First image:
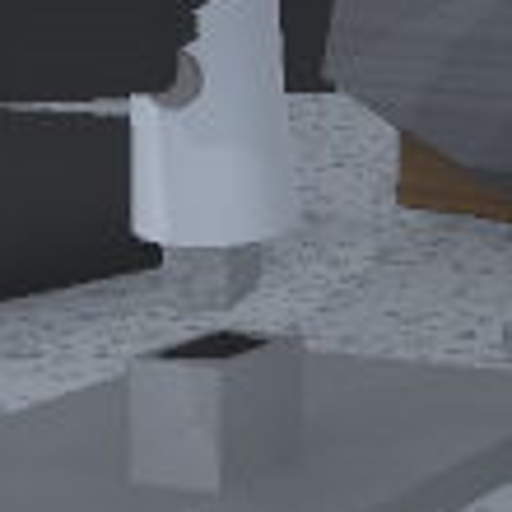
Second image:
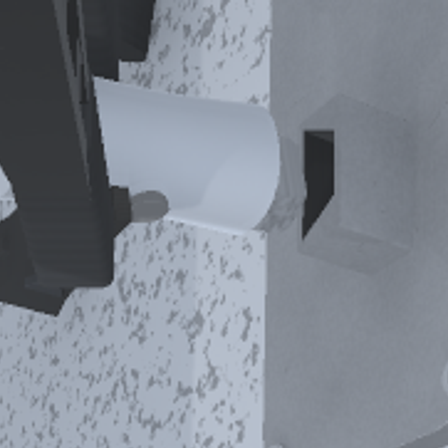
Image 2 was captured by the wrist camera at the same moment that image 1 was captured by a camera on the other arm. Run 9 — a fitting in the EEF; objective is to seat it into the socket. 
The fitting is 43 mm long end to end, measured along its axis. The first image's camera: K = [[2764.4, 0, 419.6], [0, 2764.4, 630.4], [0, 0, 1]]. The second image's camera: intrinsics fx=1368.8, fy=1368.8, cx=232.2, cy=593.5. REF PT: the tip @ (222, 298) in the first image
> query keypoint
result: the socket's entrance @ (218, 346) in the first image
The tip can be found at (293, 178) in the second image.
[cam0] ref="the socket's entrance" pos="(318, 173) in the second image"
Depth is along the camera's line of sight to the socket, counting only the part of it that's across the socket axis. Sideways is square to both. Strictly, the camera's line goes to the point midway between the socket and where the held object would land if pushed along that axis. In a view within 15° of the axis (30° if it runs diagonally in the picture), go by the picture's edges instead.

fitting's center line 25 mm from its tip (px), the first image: (204, 49)
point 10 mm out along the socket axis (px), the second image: (258, 152)
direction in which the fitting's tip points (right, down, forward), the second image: [0.84, -0.02, 0.54]
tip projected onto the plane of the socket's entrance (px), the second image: (327, 190)
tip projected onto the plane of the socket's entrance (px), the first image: (222, 354)
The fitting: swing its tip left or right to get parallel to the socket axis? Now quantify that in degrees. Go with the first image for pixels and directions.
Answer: left, 4°
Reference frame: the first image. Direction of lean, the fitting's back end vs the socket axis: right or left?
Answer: left
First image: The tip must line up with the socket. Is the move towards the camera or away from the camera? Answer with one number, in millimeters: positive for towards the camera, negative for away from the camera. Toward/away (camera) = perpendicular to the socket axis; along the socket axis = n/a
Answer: -4.4
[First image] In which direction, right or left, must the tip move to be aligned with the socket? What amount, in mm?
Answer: left, 0.4 mm
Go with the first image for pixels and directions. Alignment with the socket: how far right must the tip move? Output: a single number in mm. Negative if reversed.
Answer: -0.4
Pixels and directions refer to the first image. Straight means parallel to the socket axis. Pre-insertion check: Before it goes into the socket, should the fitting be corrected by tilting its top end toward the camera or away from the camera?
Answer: Its top end should be tilted 8° away from the camera.
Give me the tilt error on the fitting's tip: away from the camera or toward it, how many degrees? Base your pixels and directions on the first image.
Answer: Away from the camera, 8°
